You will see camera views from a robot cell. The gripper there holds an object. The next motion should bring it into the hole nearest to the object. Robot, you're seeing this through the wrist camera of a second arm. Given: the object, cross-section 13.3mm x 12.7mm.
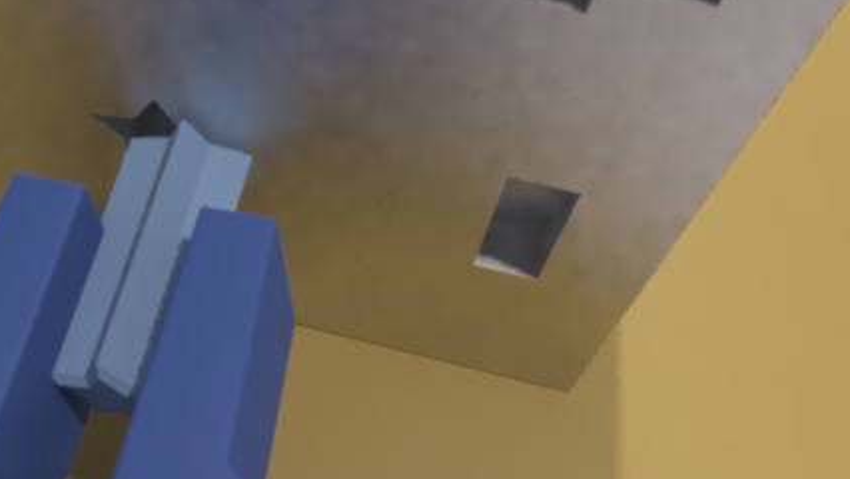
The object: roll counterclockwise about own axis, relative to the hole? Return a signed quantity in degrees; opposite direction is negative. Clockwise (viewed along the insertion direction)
9

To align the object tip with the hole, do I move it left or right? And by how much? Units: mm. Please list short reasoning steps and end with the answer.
Leading end at [197, 153], hole at [159, 143]
Gap along the axis ≈ 0.1 mm
Pushed straight in, it lands at [197, 152]
Its miss has a component of 39.3 px right
Scale that way ≈ 9.51 px/mm
Offset = 39.3 / 9.51 = 4.1 mm
Answer: 4.1 mm left
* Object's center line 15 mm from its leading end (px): [156, 274]
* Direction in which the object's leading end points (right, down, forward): [0.24, -0.89, 0.39]
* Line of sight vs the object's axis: 59 degrees
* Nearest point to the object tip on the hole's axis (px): [158, 144]
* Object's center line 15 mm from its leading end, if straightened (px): [156, 274]
